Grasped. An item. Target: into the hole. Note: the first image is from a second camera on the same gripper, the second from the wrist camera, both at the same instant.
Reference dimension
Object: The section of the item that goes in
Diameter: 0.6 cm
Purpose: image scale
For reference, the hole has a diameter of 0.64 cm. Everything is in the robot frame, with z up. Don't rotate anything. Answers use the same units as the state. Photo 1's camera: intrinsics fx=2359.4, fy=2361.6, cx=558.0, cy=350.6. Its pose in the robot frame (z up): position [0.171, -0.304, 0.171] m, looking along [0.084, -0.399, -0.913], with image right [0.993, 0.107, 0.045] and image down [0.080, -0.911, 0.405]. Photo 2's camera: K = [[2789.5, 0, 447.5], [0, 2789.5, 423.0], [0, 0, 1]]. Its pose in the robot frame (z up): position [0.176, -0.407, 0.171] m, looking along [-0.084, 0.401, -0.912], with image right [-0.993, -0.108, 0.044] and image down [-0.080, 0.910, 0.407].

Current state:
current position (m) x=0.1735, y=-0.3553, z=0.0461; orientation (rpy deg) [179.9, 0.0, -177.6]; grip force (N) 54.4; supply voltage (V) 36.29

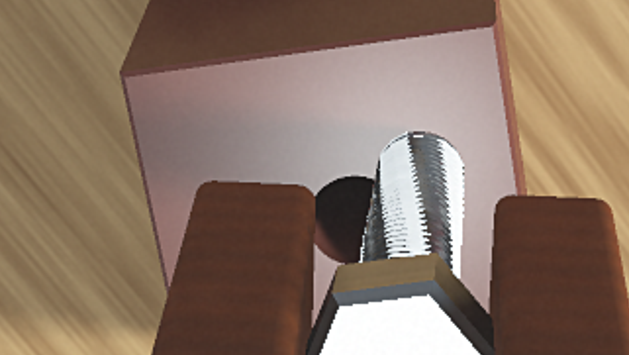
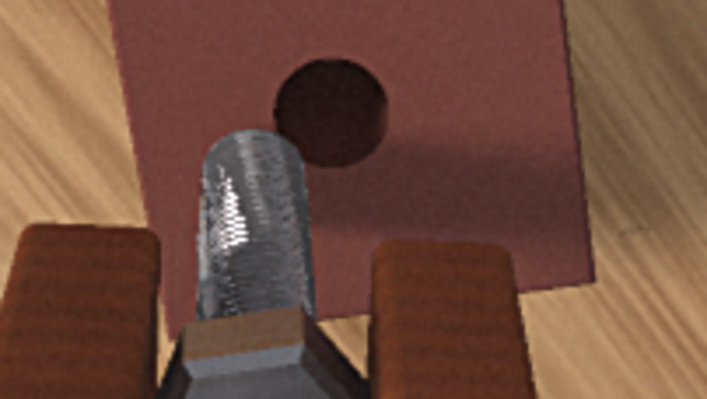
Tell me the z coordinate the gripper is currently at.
0.0461

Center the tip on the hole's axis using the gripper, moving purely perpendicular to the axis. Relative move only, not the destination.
x=-0.0040, y=-0.0039, z=0.0000

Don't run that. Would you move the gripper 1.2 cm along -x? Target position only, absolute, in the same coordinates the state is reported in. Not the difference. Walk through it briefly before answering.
Now at x=0.1735, y=-0.3553, z=0.0461
Move by x=-0.0120, y=0.0000, z=0.0000
x: 0.1735 - 0.0120 = 0.1615
y: -0.3553 + 0.0000 = -0.3553
z: 0.0461 + 0.0000 = 0.0461
=> x=0.1615, y=-0.3553, z=0.0461
